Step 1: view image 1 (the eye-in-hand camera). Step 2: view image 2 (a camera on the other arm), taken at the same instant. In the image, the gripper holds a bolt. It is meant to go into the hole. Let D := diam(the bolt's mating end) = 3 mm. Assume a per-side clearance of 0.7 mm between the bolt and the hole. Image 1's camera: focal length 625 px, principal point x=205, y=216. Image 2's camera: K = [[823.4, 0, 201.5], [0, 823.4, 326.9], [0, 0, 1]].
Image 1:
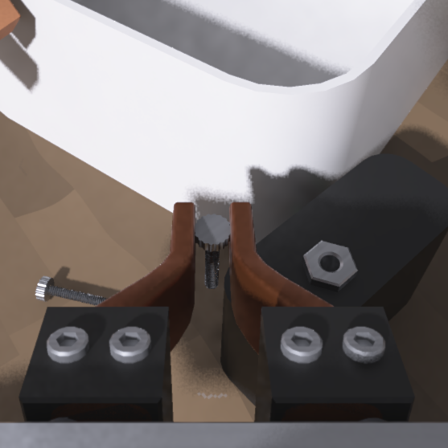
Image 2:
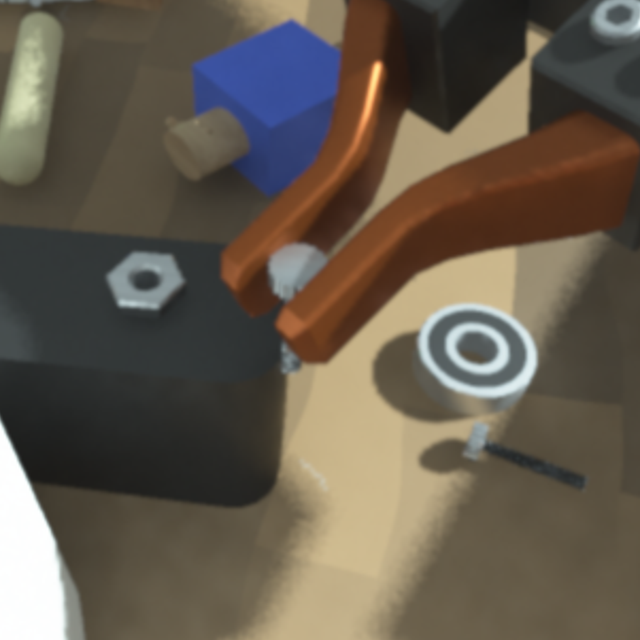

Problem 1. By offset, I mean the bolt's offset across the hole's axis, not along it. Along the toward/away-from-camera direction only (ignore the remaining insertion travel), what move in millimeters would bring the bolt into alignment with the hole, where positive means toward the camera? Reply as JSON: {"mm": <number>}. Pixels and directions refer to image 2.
{"mm": -17.7}

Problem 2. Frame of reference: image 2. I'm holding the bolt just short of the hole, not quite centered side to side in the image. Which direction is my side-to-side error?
Rightward.

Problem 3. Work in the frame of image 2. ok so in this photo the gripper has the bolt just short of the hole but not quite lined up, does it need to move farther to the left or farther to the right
farther to the left
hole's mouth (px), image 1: x=330, y=262
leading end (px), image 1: x=211, y=283
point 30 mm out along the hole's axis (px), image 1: x=357, y=176
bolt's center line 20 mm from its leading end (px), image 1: x=212, y=231
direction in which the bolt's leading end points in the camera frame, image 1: [0.00, 0.59, 0.81]
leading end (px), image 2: x=291, y=365
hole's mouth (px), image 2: x=145, y=277
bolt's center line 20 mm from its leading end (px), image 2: x=298, y=270
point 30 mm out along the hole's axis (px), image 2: x=122, y=119
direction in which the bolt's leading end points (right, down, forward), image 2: [0.04, 0.61, 0.79]
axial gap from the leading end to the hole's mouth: 0.2 mm
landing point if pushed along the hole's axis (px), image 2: x=291, y=366
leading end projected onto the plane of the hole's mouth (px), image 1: x=211, y=284

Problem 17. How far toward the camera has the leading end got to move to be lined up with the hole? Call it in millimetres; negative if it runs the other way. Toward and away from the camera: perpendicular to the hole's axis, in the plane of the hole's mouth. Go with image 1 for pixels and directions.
-10.9

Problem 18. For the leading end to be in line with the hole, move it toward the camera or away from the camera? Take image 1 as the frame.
away
